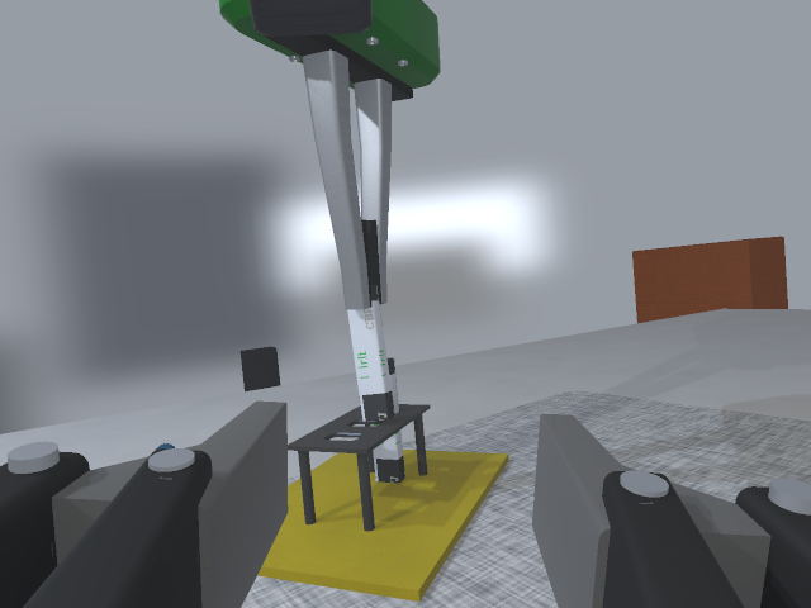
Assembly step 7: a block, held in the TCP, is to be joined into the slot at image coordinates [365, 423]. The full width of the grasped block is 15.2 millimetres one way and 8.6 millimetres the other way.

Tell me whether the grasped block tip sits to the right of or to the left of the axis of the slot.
right
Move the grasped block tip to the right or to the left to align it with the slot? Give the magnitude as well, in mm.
left, 7.1 mm
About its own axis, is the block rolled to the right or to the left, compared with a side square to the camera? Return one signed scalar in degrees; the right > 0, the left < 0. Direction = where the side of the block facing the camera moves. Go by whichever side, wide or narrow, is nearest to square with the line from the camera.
-27.8
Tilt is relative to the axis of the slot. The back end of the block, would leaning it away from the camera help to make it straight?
No
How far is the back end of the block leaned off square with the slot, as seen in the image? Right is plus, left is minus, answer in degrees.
-2.4°
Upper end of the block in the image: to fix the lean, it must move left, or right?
right
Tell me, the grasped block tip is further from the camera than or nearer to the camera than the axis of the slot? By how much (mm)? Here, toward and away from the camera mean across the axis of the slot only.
Unclear from this view: somewhere between 7.0 mm nearer and 4.0 mm further. A closer look or another angle would help.
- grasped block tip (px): [379, 418]
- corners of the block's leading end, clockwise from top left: [361, 421], [369, 417], [396, 415], [389, 419]
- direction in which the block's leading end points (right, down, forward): [0.14, 0.99, -0.05]
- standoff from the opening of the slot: 2.4 mm
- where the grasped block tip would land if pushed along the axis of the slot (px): [379, 423]
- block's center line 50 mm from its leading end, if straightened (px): [369, 319]
